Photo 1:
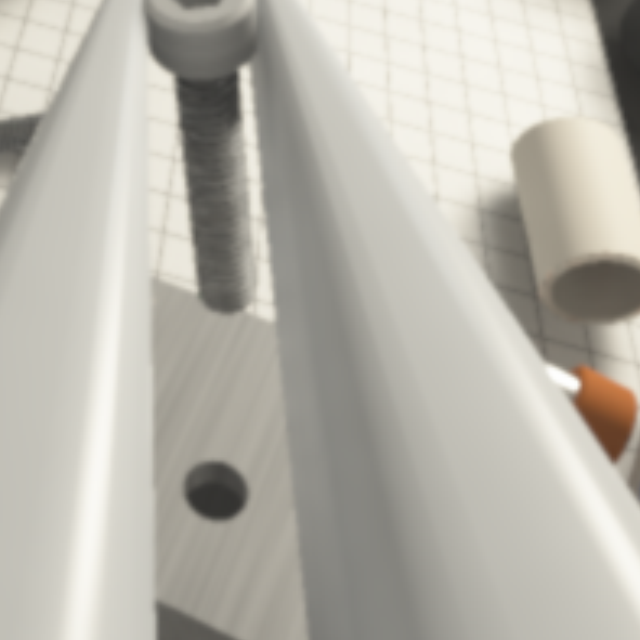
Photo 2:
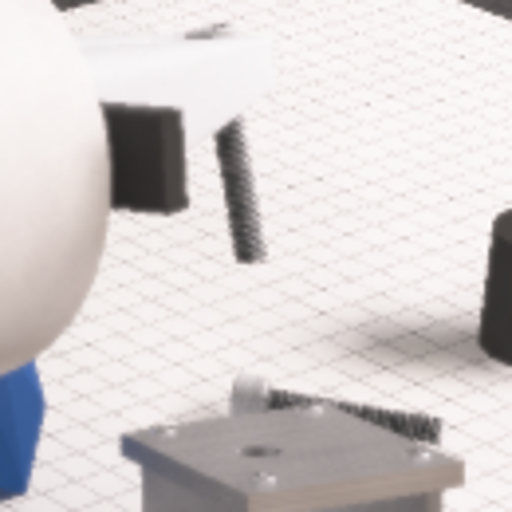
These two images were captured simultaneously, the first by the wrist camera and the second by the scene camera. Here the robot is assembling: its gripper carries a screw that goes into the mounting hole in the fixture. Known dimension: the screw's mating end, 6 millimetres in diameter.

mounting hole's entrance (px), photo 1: [215, 490]
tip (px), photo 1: [227, 291]
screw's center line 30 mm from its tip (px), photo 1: [206, 76]
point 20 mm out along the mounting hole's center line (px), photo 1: [223, 376]
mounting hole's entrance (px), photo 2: [259, 451]
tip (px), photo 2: [251, 259]
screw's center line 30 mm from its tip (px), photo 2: [221, 85]
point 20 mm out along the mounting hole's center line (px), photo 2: [255, 337]
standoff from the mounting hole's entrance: 0.0333 m
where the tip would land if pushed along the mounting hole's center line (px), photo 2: [258, 452]
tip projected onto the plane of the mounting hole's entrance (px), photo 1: [214, 491]

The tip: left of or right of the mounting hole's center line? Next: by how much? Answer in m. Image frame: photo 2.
left, 0.0002 m

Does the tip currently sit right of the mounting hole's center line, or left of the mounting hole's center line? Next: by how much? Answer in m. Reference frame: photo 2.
left, 0.0002 m

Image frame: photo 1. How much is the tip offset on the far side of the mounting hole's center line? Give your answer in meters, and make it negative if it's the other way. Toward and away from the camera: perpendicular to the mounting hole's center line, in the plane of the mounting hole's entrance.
-0.0002
